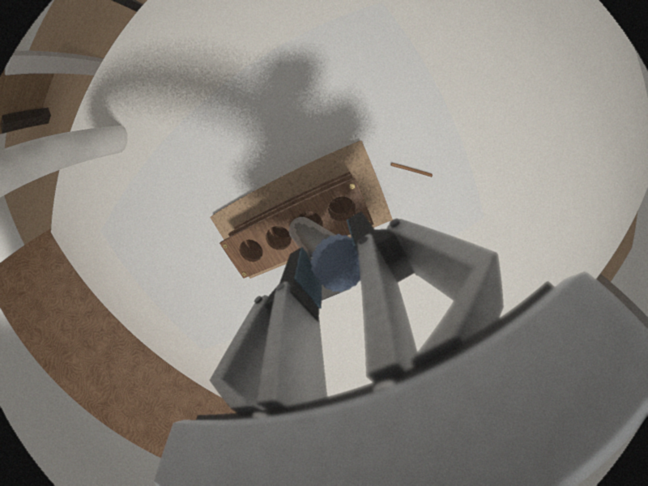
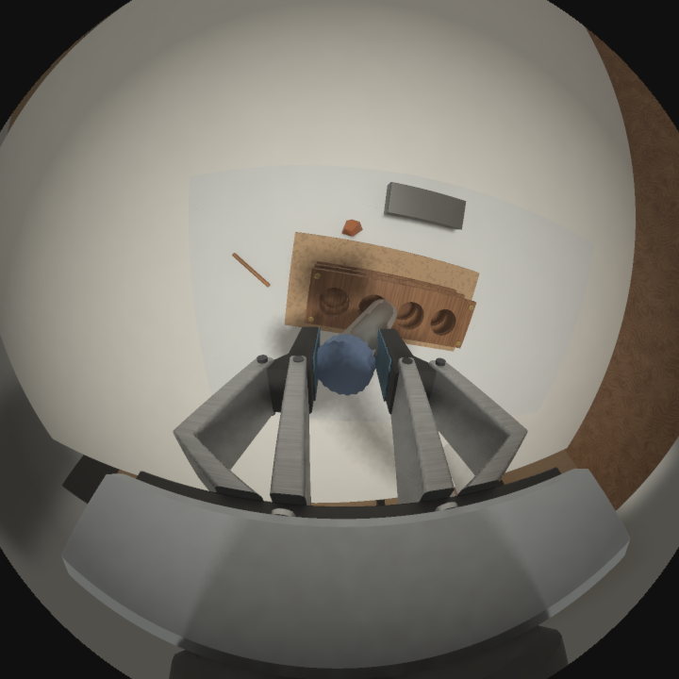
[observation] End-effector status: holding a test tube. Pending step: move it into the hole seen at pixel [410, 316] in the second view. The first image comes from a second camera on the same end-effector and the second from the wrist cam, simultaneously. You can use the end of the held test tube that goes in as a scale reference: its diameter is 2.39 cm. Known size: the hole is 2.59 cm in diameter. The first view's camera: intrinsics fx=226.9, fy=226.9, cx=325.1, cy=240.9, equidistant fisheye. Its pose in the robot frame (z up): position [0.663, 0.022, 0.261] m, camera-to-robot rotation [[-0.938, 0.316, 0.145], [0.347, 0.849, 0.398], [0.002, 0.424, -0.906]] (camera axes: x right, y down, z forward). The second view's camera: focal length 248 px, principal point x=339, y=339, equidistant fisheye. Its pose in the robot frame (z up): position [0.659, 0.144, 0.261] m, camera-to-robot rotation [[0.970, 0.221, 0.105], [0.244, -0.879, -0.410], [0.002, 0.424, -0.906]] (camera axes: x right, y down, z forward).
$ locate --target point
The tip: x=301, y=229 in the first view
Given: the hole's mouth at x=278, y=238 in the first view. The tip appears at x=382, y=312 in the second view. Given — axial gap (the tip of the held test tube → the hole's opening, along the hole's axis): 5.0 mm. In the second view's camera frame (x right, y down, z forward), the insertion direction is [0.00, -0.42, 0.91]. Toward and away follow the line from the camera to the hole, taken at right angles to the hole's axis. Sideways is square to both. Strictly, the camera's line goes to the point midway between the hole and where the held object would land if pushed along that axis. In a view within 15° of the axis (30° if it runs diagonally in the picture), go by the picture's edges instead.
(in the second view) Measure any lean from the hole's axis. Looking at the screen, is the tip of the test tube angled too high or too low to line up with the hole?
Too low
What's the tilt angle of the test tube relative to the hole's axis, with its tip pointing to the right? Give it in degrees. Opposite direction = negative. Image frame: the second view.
21
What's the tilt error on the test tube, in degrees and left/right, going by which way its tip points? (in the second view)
21° right
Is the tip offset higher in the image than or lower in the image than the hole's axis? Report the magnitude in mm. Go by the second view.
4.3 mm higher
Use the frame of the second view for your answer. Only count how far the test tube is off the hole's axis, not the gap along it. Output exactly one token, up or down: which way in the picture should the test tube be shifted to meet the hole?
down
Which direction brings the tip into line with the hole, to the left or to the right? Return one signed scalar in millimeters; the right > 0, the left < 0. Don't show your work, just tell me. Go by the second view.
25.7
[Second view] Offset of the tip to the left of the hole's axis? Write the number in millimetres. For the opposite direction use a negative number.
25.7
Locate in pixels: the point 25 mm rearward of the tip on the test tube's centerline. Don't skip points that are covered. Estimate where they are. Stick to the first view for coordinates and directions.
x=307, y=235
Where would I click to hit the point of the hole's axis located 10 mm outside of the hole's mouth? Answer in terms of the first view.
x=276, y=242
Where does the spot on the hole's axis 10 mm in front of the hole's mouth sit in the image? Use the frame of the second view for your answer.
x=413, y=320
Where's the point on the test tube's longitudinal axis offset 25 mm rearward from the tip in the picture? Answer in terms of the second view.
x=376, y=321
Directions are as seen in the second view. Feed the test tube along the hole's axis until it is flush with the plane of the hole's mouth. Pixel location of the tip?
x=381, y=310
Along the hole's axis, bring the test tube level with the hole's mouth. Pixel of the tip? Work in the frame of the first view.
x=301, y=227
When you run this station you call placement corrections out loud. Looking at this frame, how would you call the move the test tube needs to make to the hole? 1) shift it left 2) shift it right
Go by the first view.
1
